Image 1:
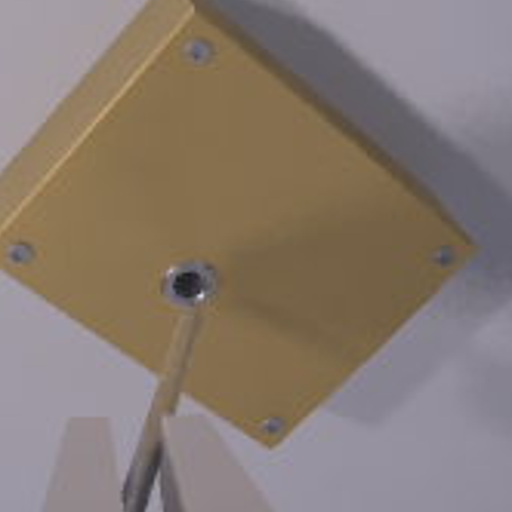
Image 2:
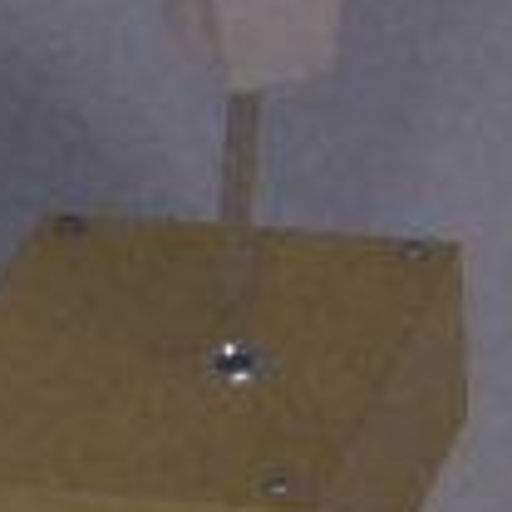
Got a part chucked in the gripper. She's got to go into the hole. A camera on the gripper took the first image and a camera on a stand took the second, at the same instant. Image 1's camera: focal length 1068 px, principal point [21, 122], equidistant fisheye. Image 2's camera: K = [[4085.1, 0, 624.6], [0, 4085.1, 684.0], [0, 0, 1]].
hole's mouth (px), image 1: [189, 286]
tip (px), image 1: [196, 301]
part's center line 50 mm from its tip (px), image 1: [140, 478]
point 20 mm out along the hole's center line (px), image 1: [205, 343]
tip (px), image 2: [225, 315]
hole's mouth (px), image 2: [233, 359]
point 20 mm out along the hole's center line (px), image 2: [221, 220]
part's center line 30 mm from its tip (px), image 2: [241, 136]
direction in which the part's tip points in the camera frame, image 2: [-0.14, 0.67, 0.73]
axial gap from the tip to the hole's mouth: 6.3 mm
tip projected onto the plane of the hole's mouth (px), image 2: [228, 358]
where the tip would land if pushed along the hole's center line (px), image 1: [191, 284]
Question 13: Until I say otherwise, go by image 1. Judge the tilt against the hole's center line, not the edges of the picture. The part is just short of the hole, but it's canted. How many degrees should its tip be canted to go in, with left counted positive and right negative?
+17°
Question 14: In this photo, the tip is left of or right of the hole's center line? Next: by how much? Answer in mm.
right, 0.6 mm
